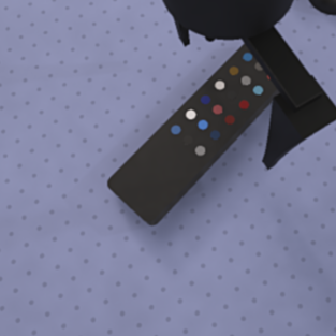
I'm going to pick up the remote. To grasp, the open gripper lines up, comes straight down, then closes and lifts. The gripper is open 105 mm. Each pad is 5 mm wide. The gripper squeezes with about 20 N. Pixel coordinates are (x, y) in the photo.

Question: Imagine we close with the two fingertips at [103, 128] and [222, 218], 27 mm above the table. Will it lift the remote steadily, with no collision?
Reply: No.
